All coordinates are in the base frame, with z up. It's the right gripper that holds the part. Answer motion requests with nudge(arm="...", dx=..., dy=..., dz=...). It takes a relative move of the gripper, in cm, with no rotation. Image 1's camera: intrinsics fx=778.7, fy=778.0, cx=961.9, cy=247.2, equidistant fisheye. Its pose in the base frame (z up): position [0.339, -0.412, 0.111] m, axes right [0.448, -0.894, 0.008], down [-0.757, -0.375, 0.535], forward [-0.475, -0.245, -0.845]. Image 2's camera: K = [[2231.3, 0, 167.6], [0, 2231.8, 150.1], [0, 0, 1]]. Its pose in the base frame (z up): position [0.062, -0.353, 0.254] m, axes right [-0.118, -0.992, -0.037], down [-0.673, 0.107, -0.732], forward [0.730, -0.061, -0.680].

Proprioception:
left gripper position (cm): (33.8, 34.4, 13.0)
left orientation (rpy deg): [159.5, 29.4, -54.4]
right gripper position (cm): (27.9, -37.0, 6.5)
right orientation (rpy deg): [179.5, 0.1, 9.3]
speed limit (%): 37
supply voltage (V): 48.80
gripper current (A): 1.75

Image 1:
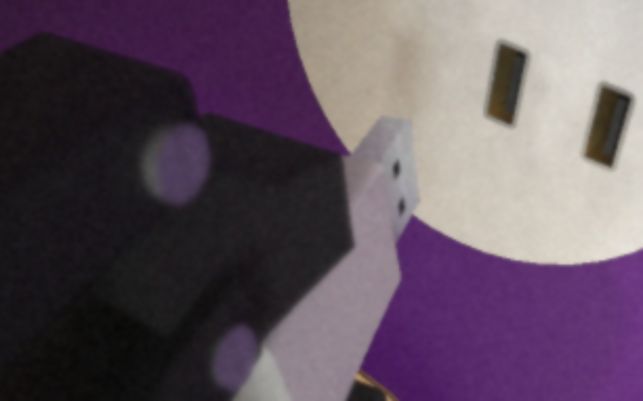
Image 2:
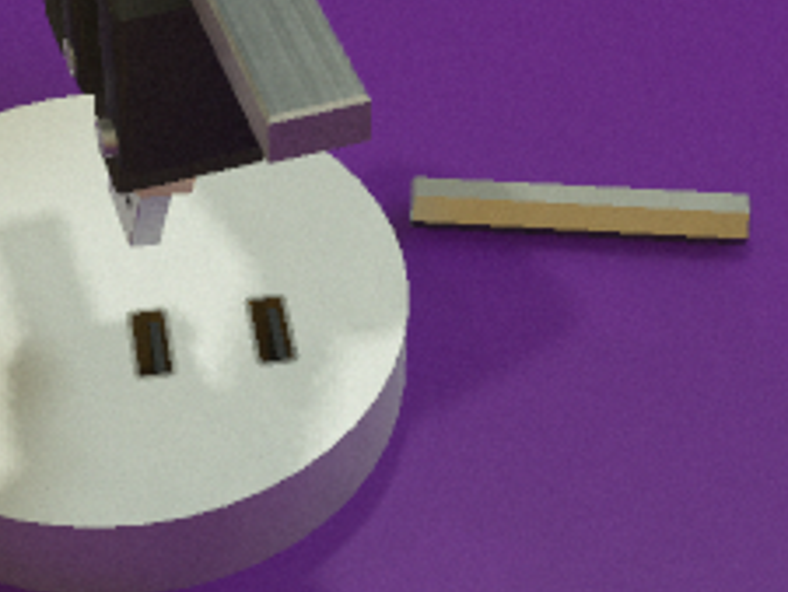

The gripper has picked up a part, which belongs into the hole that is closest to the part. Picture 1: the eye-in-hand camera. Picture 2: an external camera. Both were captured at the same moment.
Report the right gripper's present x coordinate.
27.9
